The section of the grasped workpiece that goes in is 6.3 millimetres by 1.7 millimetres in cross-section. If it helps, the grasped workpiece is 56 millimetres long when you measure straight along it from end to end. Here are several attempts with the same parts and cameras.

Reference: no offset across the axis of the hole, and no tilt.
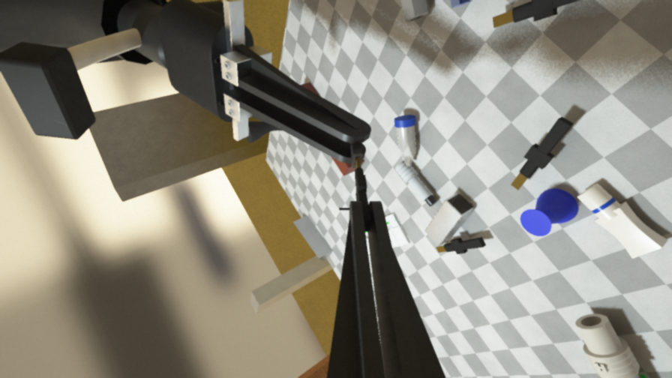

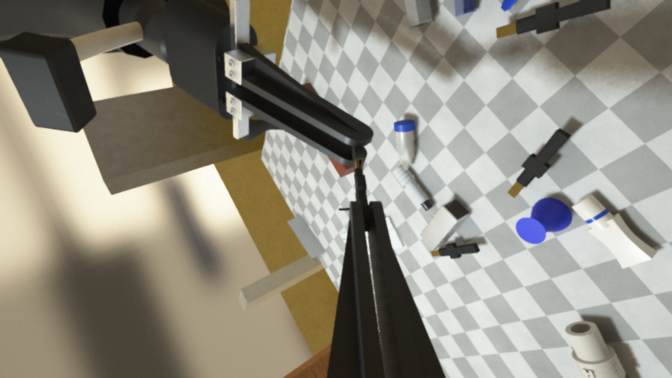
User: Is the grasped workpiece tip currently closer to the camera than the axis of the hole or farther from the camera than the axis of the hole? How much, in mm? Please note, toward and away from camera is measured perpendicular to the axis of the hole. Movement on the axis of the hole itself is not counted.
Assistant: 2.5 mm closer
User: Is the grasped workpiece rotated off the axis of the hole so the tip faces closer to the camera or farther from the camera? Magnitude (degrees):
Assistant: 0°
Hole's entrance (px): [359, 164]

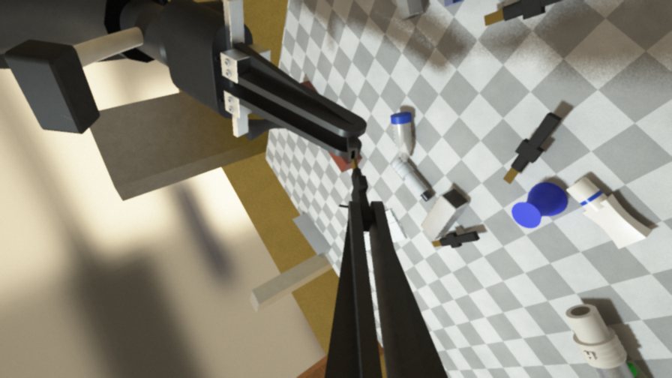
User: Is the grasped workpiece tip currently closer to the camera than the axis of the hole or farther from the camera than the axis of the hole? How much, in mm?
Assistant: 0.3 mm closer
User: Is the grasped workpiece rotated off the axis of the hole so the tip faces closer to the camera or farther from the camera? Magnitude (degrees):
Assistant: 0°
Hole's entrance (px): [353, 155]

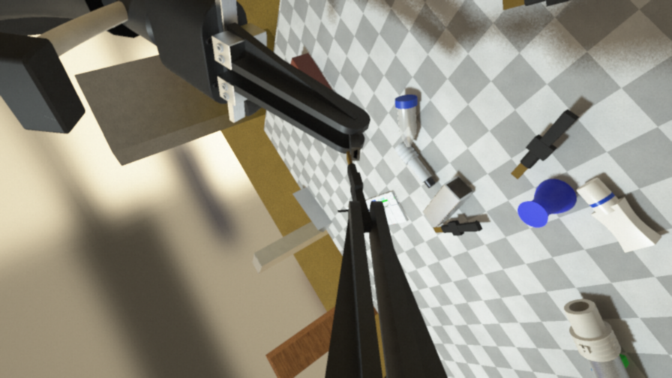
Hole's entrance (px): [355, 154]

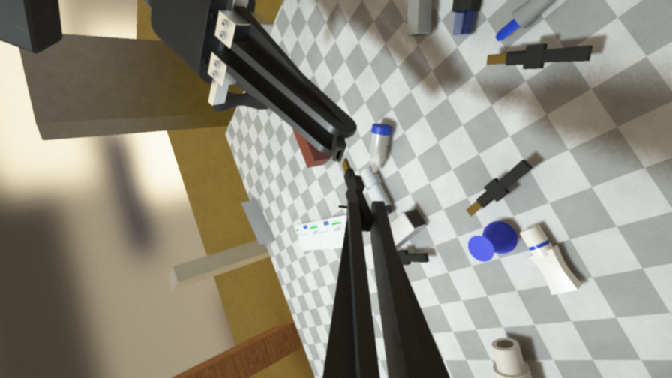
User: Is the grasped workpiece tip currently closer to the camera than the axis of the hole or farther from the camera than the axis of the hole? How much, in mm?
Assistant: 2.8 mm farther
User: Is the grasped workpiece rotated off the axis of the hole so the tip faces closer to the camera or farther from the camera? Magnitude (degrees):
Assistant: 0°
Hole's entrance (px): [338, 154]

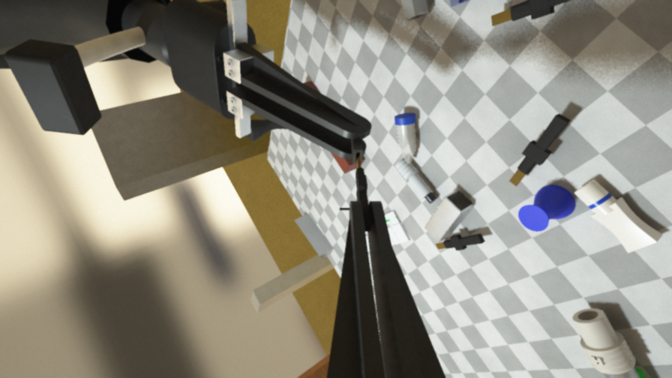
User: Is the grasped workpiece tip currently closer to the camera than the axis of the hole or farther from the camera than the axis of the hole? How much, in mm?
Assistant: 0.1 mm farther
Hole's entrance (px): [357, 156]

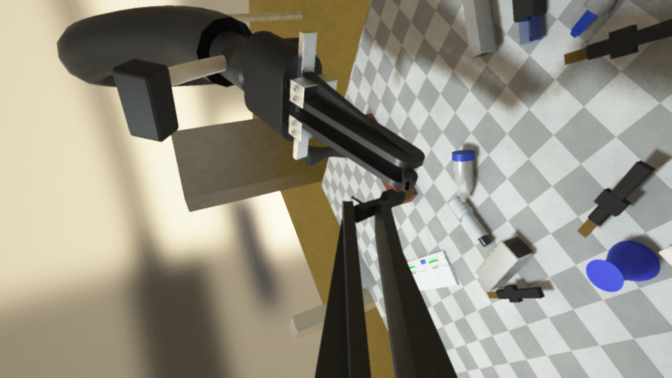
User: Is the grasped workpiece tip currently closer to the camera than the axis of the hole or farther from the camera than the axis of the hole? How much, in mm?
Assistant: 2.9 mm farther
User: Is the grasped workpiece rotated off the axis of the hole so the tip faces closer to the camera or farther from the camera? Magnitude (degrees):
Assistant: 20° farther
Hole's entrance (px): [407, 186]

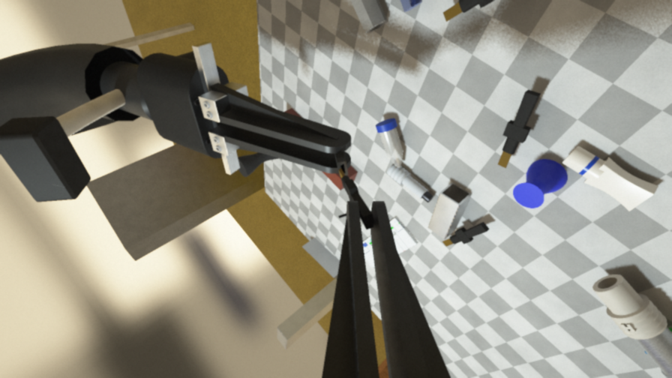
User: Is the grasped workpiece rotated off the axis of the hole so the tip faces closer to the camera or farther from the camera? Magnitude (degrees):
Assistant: 4° farther
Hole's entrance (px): [342, 169]
